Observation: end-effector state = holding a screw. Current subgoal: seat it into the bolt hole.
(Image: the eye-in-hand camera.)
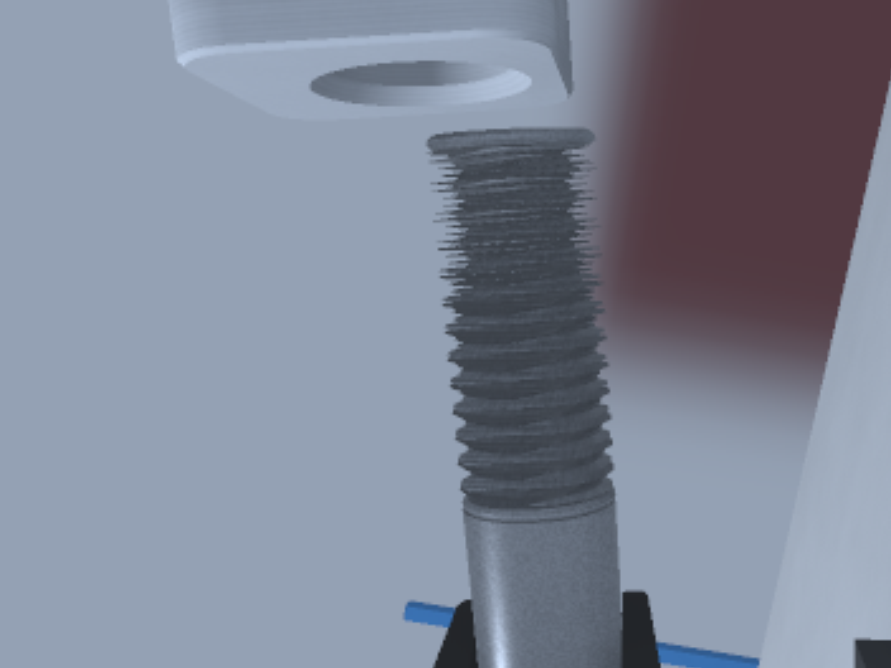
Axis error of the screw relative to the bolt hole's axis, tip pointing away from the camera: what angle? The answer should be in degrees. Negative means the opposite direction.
-6
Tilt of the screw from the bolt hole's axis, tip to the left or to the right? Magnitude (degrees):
0°
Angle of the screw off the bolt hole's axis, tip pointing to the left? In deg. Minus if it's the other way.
0
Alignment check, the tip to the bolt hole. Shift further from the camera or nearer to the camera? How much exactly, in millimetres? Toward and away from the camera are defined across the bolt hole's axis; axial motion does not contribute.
5 mm further
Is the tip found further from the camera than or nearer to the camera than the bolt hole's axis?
Nearer
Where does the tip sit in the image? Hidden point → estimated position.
[510, 133]
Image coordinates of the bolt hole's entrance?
[422, 86]
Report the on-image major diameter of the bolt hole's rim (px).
186
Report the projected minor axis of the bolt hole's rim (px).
38
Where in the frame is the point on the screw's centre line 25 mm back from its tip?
[527, 354]
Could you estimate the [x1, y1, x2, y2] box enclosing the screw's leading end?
[430, 127, 589, 138]
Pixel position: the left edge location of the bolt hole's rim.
[328, 88]
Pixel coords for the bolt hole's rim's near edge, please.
[417, 65]
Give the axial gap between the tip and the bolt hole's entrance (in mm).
6
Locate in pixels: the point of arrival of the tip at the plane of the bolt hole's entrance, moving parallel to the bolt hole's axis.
[506, 73]
